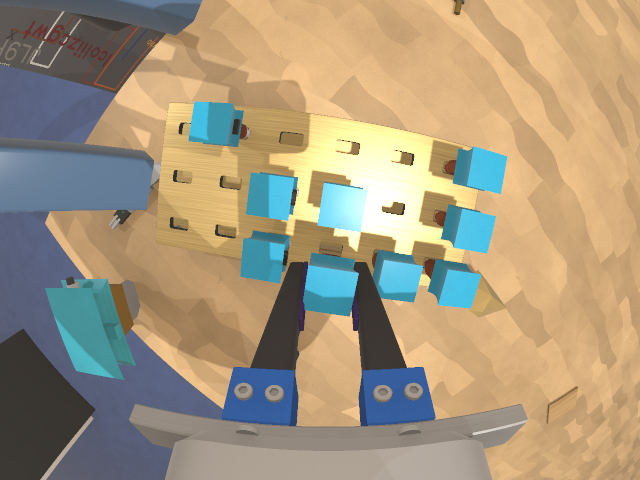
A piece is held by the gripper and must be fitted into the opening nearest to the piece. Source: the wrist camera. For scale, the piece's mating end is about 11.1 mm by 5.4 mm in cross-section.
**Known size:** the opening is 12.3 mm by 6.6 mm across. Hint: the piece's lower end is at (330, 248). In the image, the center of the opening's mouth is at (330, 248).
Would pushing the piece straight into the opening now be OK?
Yes. It's lined up and straight, so slide it straight in.
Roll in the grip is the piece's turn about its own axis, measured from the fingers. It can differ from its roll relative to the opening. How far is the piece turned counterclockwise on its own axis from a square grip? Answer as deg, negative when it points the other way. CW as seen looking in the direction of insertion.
-9
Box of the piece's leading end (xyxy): [323, 244, 336, 252]
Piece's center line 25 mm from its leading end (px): (329, 262)
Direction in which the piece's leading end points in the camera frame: [0.01, -0.23, 0.97]
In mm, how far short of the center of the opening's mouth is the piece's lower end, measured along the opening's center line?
Unclear from nearly end-on: probably 0 to 13 mm. A side view would settle it.
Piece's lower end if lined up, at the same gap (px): (330, 248)
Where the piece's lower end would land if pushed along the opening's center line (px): (330, 248)
